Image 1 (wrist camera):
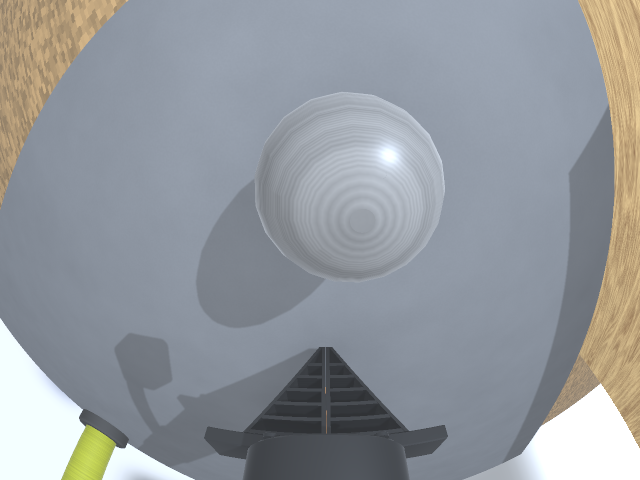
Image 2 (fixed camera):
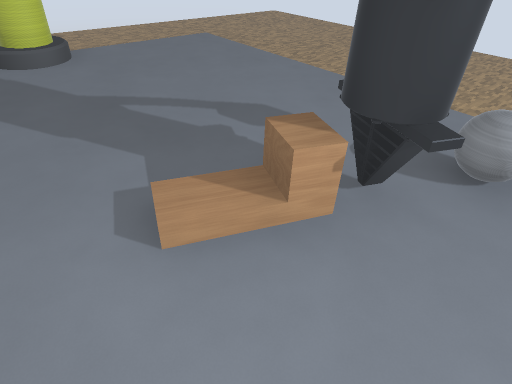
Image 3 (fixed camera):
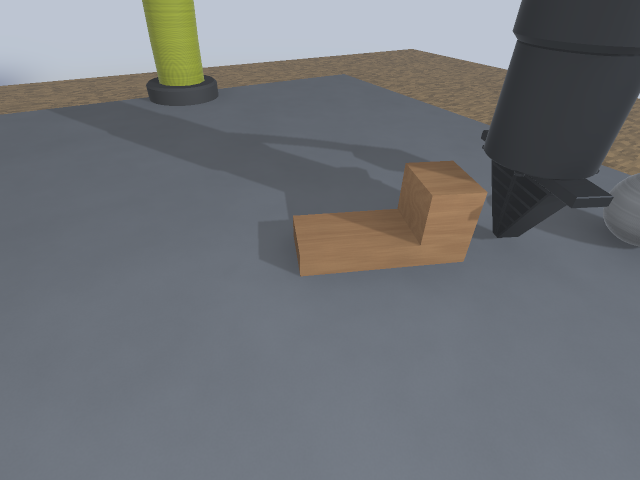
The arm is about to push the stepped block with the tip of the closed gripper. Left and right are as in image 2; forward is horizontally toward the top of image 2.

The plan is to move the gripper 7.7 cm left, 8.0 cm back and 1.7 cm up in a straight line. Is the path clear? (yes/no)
no
